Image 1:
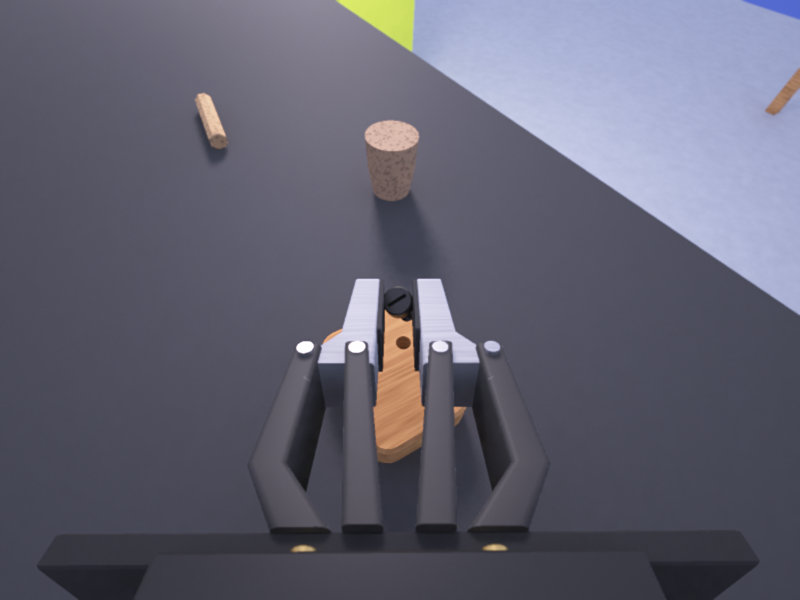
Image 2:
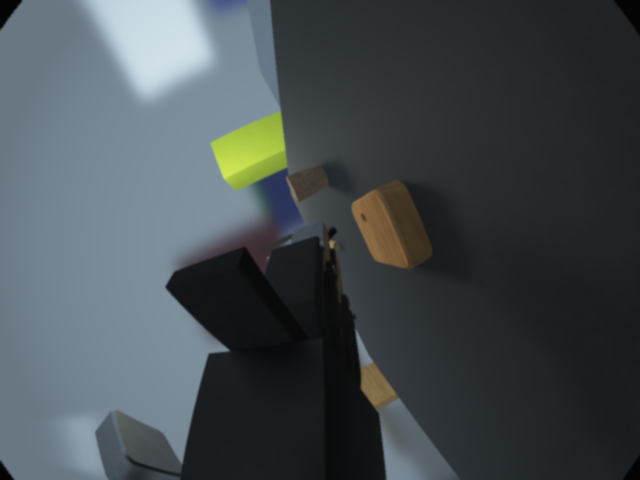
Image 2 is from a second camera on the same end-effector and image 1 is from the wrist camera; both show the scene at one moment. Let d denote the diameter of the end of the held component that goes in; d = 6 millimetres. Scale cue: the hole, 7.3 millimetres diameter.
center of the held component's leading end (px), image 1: [407, 315]
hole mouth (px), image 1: [403, 342]
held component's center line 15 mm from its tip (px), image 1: [401, 306]
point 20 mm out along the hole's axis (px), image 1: [405, 319]
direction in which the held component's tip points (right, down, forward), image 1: [0.17, 0.27, 0.95]
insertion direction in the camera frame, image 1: [-0.03, 0.59, 0.81]
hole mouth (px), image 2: [363, 217]
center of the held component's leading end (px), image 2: [334, 229]
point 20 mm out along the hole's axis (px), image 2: [337, 230]
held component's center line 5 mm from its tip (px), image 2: [329, 234]
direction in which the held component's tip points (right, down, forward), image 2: [0.66, -0.71, 0.25]
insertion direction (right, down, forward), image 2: [0.90, -0.43, 0.09]
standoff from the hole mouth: 21.3 mm
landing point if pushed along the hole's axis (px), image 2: [362, 215]
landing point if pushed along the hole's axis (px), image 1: [405, 340]
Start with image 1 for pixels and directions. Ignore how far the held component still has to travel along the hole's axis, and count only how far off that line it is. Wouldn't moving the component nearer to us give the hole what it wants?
Yes
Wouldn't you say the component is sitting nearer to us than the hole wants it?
No
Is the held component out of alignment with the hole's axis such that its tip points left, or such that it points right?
right
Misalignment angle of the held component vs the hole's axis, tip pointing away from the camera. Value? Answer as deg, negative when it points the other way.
21
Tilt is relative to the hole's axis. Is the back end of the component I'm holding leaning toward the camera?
Yes.
